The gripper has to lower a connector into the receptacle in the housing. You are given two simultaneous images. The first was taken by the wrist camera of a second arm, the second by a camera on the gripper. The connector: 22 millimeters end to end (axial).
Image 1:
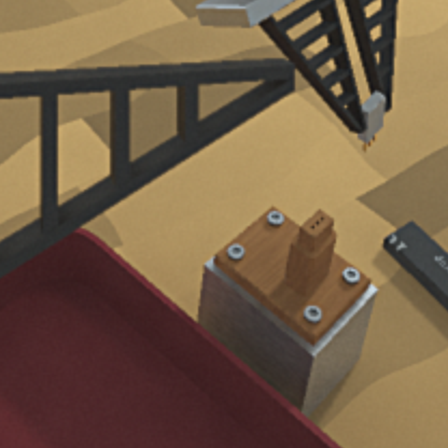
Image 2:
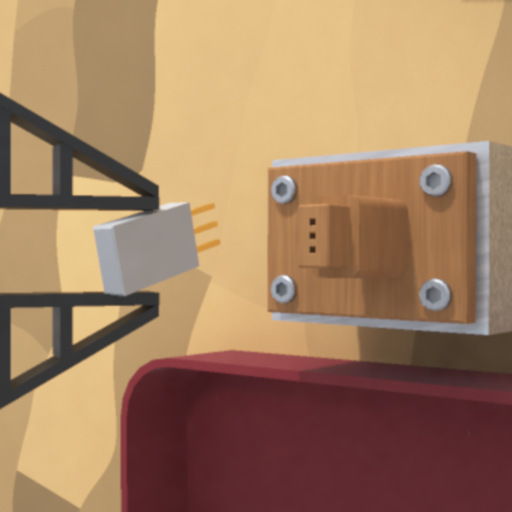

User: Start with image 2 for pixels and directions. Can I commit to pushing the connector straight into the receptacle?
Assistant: No. Swing the connector's rear end 13.8° toward the top of the picture, pivoting on its leading end. Shift the connector 1 mm toward the bottom of the picture and 12 mm further from the camera. Then slide it straight in.
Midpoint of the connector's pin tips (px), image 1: (369, 145)
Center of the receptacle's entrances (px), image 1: (317, 222)
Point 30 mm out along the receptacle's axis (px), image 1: (330, 157)
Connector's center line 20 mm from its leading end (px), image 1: (372, 105)
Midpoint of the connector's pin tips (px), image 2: (215, 223)
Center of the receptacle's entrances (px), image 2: (312, 236)
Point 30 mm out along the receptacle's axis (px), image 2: (209, 232)
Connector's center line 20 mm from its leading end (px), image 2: (116, 258)
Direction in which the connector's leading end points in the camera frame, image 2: [0.68, -0.24, 0.69]
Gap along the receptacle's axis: 44 mm
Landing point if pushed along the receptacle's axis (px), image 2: (372, 230)
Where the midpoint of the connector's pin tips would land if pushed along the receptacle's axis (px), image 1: (347, 242)
